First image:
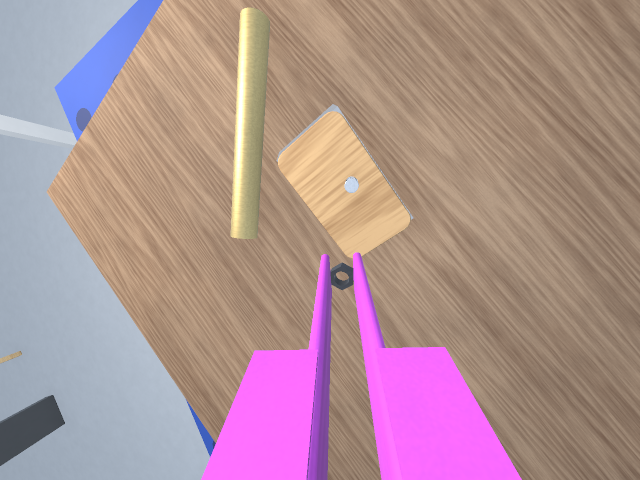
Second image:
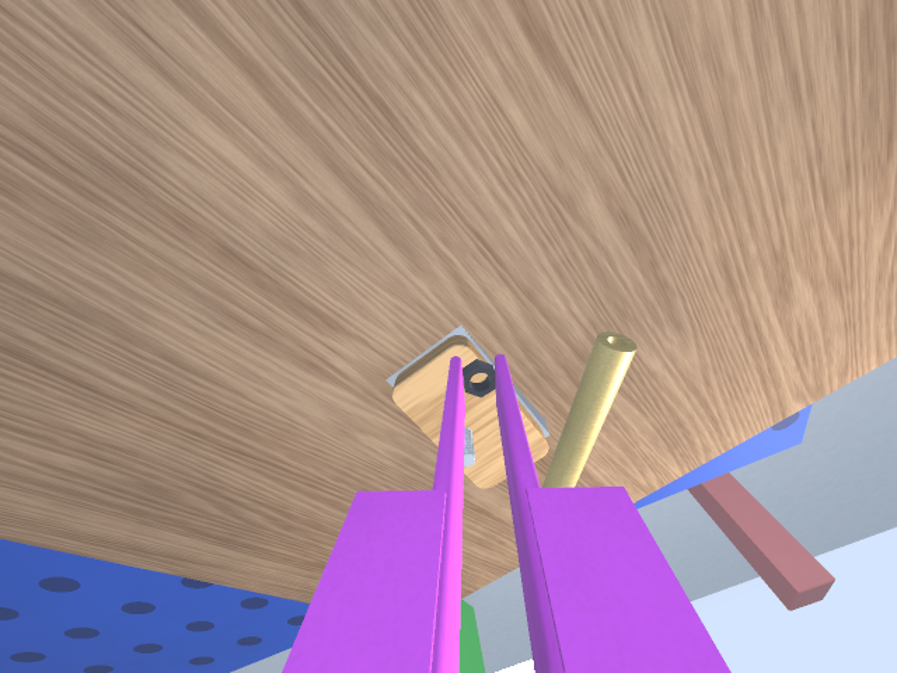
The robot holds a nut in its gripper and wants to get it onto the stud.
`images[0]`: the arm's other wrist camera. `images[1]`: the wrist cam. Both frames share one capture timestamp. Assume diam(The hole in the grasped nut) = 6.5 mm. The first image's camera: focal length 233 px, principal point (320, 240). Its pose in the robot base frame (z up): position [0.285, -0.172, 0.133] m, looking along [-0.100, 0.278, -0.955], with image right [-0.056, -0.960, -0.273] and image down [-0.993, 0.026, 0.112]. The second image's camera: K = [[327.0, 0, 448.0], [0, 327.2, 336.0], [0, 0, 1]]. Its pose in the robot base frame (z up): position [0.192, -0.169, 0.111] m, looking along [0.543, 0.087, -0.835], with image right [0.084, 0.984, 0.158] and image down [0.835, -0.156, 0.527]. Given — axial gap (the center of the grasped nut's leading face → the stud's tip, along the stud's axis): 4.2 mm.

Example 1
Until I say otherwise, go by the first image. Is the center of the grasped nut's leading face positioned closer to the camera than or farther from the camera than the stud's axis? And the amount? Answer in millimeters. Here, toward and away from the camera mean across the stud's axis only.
38.0 mm farther
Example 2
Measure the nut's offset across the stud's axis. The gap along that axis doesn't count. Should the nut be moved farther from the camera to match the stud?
No
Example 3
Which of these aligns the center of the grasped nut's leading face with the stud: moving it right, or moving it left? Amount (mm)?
1.2 mm right
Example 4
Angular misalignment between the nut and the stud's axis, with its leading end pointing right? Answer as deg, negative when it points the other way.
5
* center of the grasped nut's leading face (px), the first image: (342, 273)
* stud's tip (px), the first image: (351, 185)
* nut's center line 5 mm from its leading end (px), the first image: (341, 278)
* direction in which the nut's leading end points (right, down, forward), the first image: [0.22, -0.28, 0.94]
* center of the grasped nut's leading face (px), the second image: (477, 374)
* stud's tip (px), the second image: (467, 460)
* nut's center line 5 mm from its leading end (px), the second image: (480, 382)
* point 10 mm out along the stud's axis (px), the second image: (469, 481)
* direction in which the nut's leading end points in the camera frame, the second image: [-0.10, -0.38, 0.92]
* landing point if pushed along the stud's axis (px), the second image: (476, 368)
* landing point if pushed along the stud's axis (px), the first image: (343, 269)
